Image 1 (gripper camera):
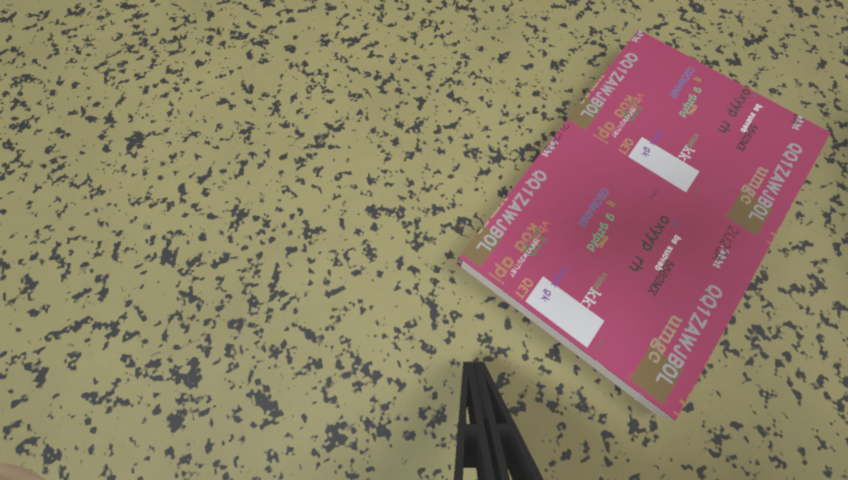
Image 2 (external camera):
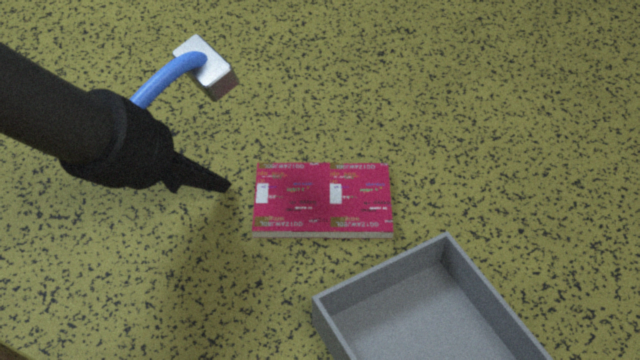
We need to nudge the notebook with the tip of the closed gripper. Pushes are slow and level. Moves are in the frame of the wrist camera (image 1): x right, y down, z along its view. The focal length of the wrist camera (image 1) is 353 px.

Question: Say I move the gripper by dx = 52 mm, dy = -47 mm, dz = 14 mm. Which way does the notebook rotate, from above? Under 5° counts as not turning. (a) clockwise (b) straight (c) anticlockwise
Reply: b
